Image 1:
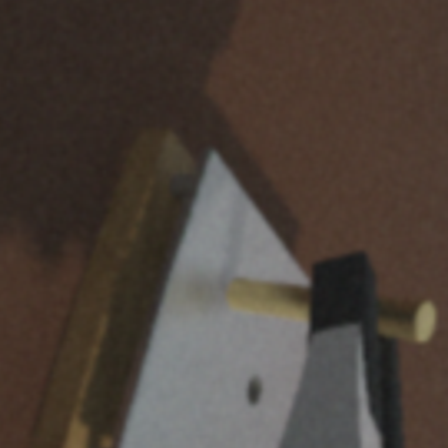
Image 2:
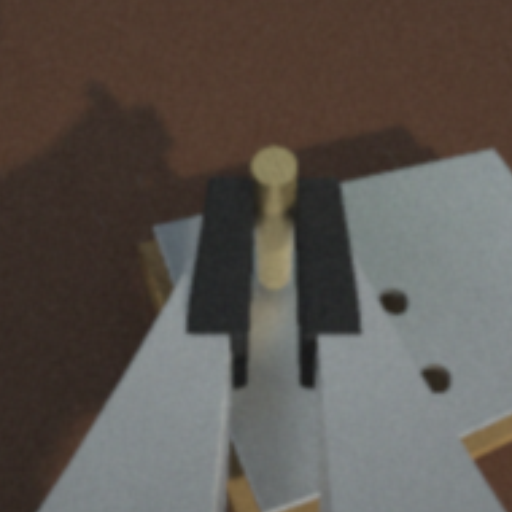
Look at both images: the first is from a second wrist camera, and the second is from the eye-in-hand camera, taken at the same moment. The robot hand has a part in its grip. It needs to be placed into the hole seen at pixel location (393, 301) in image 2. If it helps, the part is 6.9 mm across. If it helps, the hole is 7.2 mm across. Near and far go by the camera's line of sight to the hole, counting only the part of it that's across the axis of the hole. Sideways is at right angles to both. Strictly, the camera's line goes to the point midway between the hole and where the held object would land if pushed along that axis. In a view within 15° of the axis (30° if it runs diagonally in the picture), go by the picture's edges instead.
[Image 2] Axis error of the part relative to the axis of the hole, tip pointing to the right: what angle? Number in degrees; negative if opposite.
2
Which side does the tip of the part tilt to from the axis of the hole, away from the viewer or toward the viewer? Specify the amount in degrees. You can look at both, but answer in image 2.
Away, 13 deg
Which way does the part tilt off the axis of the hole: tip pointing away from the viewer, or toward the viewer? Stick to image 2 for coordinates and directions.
Away
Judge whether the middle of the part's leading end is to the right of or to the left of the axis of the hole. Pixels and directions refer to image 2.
Left
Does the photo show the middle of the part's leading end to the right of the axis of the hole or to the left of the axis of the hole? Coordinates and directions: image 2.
Left
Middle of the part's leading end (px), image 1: (237, 293)
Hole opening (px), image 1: (254, 390)
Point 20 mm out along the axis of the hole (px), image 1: (336, 400)
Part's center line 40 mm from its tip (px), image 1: (405, 318)
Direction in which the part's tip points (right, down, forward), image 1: [-0.86, -0.12, 0.50]
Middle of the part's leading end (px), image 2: (273, 274)
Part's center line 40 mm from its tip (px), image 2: (274, 179)
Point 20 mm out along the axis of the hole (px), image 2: (421, 248)
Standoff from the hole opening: 2.8 mm
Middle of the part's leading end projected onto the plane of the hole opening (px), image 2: (272, 281)
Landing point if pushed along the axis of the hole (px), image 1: (225, 292)
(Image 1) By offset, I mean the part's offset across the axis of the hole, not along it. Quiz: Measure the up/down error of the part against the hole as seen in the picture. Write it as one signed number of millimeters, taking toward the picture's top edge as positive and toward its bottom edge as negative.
+20.3 mm
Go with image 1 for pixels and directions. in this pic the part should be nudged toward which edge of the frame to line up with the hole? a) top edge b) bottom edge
b
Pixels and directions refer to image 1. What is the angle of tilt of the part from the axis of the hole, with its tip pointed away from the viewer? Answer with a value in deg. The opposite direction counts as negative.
13
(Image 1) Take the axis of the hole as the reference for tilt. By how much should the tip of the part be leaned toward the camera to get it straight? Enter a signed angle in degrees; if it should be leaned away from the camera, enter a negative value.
13°
